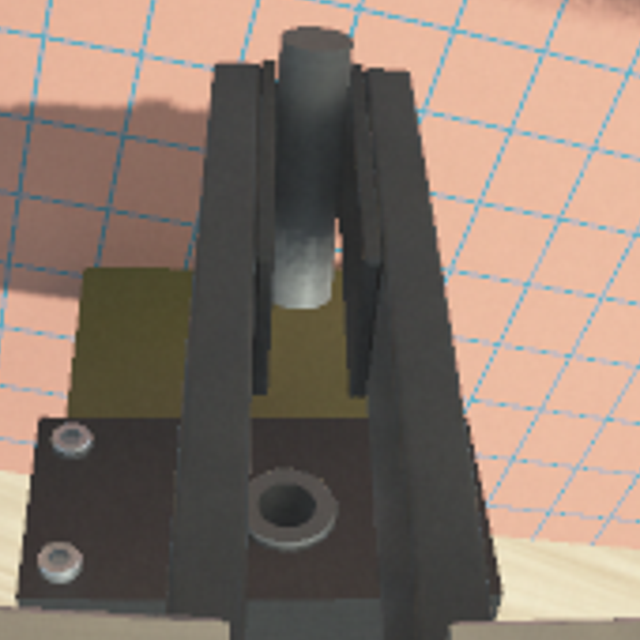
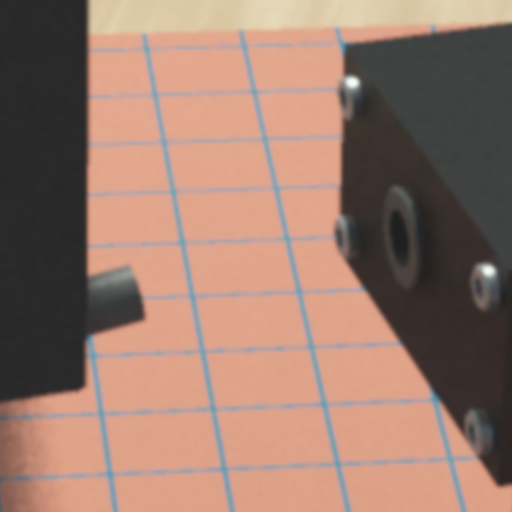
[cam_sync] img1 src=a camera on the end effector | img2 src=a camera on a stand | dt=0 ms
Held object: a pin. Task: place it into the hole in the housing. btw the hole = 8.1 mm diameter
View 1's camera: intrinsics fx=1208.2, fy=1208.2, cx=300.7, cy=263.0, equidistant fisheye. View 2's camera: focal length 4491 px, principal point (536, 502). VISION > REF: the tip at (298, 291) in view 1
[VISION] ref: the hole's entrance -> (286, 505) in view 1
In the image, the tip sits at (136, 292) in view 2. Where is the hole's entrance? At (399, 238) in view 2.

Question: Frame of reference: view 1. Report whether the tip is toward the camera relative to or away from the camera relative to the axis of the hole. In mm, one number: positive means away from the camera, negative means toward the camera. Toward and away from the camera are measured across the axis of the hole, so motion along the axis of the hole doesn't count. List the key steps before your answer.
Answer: View 1: tip at (298, 291), hole at (286, 505)
View 2: tip at (136, 292), hole at (399, 238)
Let g be the gap along the axis, d the offset away from view 1's camera, and s the offset to the right in view 1
s ≈ -0.4 mm
In view 1 it looks 25.1 mm out along the axis: 0.63 g + 0.77 d = 25.1
In view 2 it looks 35.5 mm out along the axis: 0.95 g + 0.18 d + 0.24 s = 35.5
Solving: g = 37.0 mm, d = 2.3 mm
So: 2.3
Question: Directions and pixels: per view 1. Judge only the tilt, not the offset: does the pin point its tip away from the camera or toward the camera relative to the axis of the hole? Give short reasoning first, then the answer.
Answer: If it were straight, the pin would be seen about 50° from end-on
It's seen about 59° from end-on
Its rear end leans 59 - 50 = 9° away from the camera, so its tip points toward the camera
So: Toward
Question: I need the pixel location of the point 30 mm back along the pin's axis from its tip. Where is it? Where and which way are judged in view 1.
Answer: (316, 52)
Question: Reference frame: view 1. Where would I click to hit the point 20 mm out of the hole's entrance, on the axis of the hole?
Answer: (293, 404)
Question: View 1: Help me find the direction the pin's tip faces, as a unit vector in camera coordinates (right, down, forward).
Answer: [-0.06, 0.87, 0.50]
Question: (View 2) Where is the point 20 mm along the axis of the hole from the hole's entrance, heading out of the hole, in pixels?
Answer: (258, 259)
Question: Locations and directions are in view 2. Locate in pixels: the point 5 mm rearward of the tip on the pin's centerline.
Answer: (100, 302)
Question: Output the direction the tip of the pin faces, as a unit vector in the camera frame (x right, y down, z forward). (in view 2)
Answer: [0.94, -0.28, 0.22]
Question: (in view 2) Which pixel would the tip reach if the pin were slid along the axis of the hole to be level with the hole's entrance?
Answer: (399, 253)
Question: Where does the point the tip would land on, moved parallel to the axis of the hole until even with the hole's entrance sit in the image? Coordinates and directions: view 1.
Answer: (284, 492)
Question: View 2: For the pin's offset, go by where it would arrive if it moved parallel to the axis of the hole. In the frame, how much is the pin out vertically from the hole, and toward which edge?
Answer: 2.0 mm, toward the bottom edge
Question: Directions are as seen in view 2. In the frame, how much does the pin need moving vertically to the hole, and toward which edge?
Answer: 2.0 mm, toward the top edge
